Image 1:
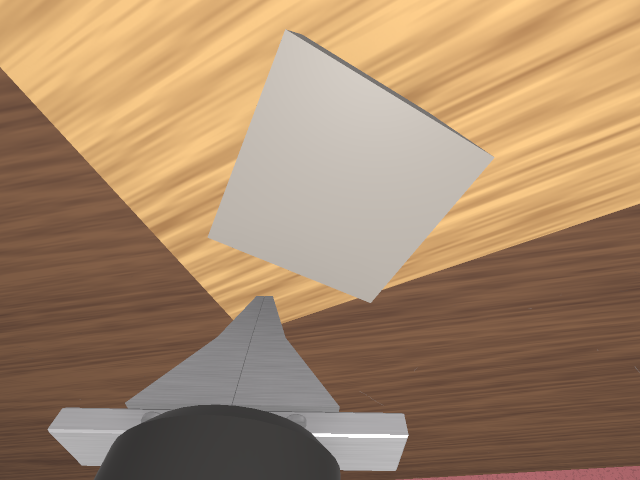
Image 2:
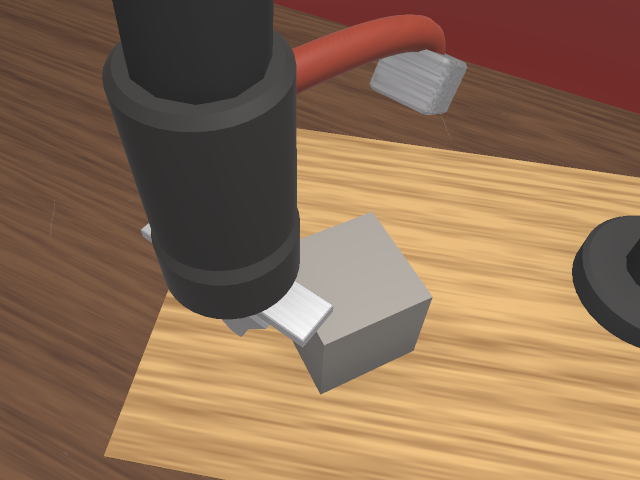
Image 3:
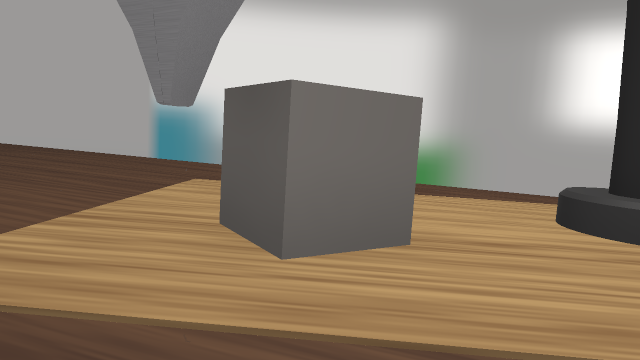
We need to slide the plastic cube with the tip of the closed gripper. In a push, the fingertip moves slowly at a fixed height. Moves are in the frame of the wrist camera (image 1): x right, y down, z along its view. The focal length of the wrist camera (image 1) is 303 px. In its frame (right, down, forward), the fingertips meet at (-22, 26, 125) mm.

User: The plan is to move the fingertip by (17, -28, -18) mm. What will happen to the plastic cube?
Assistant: It slides along with almost no turn.

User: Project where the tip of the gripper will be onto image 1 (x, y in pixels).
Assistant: (305, 236)

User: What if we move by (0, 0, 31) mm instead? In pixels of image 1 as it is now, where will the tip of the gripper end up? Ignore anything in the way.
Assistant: (276, 291)

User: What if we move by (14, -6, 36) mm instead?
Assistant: (304, 278)
